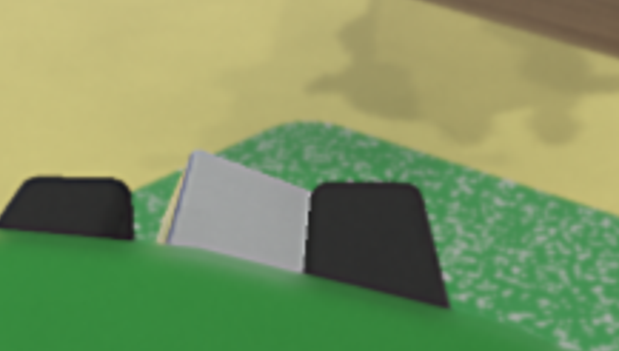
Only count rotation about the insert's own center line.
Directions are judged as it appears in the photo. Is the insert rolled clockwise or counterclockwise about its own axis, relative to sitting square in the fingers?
Clockwise
